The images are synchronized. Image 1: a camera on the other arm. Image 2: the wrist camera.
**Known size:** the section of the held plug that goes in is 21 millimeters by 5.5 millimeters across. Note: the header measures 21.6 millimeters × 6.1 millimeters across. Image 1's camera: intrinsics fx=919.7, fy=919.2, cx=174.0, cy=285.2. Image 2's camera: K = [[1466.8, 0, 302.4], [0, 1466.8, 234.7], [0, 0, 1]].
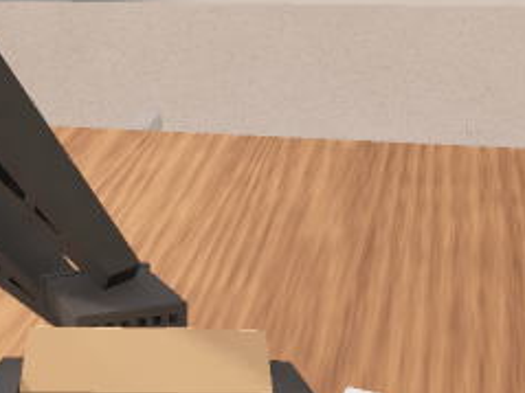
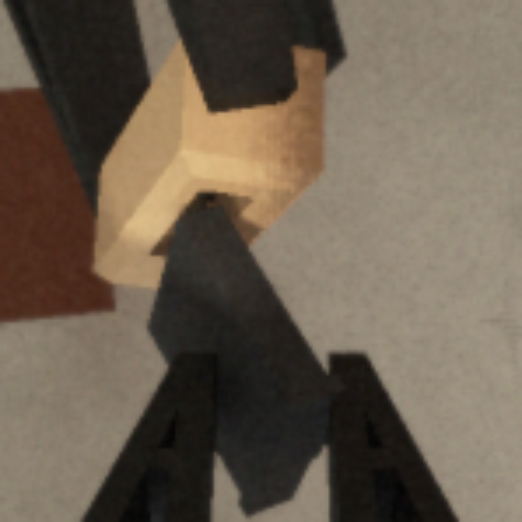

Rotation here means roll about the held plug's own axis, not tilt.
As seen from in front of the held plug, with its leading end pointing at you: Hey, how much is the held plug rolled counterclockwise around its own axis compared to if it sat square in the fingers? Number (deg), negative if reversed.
14
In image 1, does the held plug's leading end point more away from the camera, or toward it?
Toward
